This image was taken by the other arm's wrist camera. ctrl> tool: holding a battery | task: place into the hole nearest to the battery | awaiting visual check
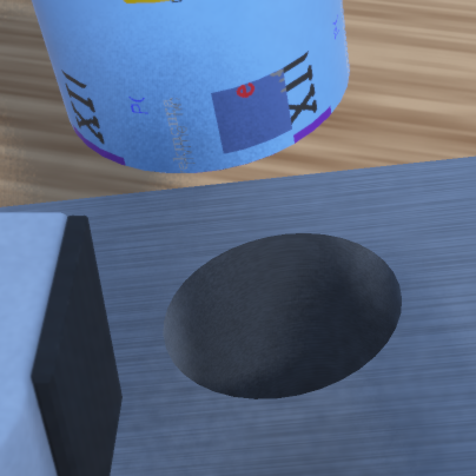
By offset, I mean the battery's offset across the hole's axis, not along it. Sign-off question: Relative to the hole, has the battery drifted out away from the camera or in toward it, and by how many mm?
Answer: In toward the camera, 3.0 mm
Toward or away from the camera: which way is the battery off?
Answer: Toward the camera
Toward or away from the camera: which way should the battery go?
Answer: Away from the camera
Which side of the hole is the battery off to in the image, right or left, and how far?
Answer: Left, 2.5 mm
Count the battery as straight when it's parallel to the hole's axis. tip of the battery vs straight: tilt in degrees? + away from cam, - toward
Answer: +4°
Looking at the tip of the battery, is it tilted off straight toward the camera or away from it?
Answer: Away
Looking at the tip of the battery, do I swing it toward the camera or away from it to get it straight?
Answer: Toward
